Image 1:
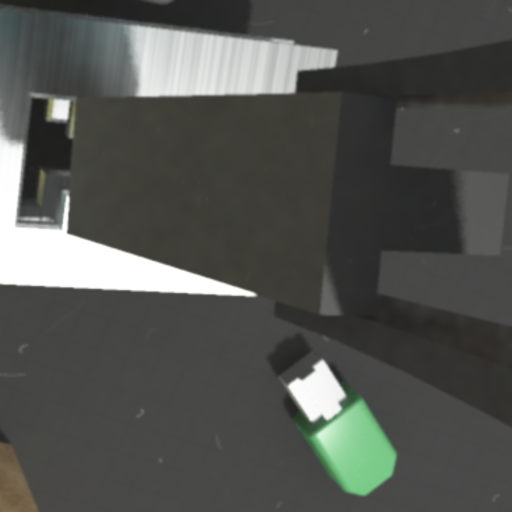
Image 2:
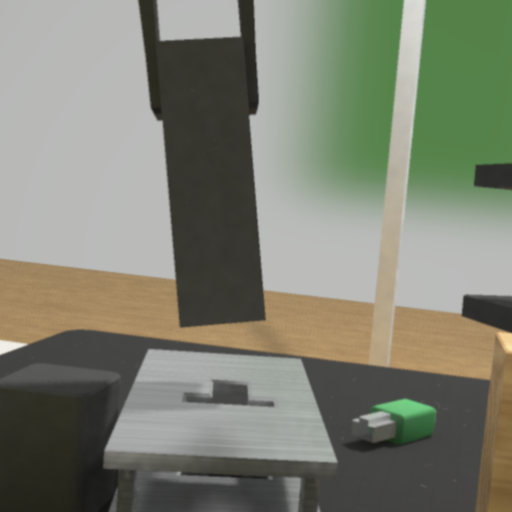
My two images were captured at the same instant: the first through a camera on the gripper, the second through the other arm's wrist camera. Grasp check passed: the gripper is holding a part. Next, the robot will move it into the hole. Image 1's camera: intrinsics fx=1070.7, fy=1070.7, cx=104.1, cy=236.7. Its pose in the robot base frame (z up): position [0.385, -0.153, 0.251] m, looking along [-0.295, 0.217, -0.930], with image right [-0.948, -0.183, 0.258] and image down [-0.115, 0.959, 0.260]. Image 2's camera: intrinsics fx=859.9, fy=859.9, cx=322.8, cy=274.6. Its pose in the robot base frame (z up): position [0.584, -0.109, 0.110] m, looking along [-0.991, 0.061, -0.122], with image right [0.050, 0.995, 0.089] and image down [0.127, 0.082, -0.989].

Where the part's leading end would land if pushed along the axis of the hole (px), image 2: (218, 388)
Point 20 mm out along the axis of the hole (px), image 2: (235, 328)
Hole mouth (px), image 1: (87, 166)
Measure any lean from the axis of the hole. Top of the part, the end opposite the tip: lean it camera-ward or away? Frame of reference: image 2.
Camera-ward
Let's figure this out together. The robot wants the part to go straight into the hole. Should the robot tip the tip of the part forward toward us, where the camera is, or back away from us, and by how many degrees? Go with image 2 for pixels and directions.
Back away from us, 6 degrees.
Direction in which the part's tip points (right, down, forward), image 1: [-0.38, -0.11, 0.92]
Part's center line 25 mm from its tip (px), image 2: (216, 240)
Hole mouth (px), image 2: (230, 391)
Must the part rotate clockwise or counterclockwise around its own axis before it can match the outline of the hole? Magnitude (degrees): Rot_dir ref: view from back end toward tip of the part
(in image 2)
0°
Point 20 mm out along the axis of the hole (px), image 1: (113, 187)
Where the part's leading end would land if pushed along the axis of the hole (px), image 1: (103, 149)
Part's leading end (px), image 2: (223, 321)
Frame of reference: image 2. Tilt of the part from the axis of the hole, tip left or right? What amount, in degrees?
9° right
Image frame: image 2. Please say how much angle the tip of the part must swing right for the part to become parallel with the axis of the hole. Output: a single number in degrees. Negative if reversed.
-9
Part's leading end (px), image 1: (133, 170)
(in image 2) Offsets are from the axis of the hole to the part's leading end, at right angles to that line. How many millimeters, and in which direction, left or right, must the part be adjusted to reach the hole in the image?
3.9 mm, right
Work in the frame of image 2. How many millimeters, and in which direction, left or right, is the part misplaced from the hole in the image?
3.9 mm, left
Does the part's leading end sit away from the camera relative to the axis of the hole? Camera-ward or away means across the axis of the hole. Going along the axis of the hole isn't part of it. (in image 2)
Yes
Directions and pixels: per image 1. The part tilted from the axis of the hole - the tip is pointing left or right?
Left
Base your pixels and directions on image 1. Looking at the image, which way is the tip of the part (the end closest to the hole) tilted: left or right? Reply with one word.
left
